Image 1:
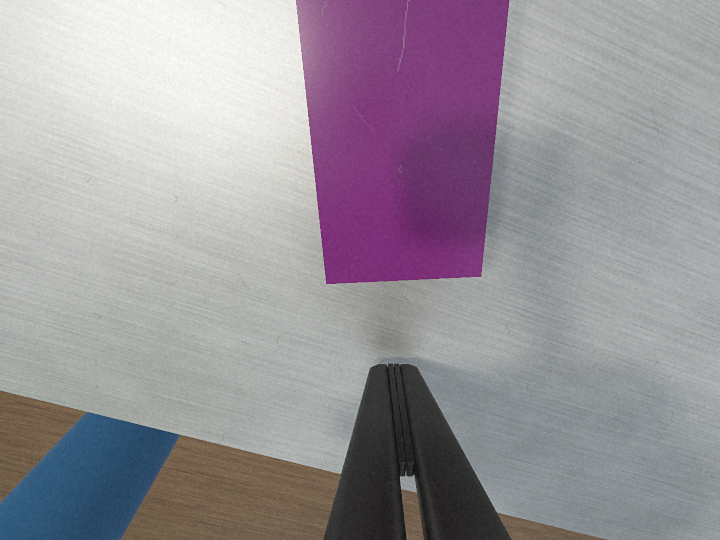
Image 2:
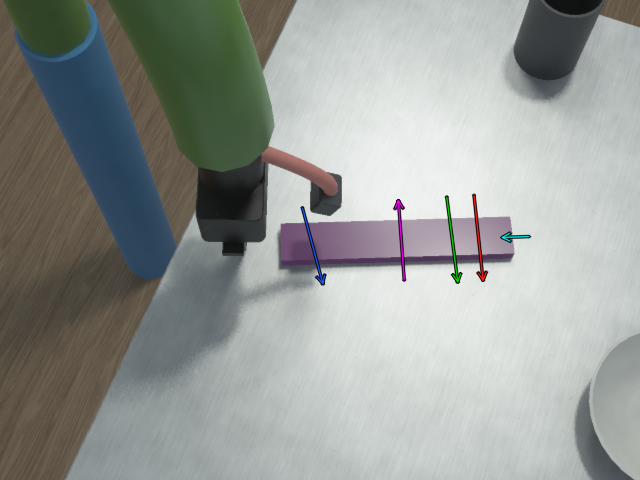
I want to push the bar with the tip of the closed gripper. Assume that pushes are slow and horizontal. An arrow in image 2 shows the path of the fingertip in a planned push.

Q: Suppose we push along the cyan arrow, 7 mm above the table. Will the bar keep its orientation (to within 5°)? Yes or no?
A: Yes

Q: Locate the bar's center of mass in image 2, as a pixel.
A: [396, 240]
